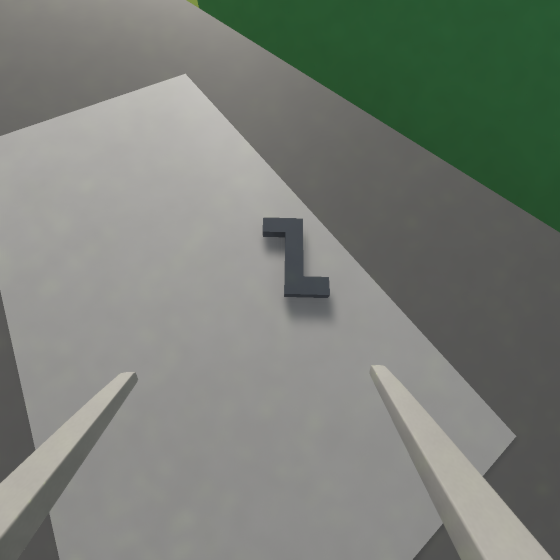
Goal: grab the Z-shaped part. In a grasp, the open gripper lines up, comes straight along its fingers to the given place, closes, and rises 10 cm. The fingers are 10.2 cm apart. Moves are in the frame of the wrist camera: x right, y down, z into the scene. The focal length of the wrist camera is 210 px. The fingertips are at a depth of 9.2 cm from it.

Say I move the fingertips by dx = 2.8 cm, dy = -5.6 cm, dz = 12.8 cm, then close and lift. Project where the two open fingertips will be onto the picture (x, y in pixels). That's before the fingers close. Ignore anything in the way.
(247, 266) and (344, 264)

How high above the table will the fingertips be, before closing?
0.7 cm

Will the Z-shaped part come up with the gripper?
Yes.
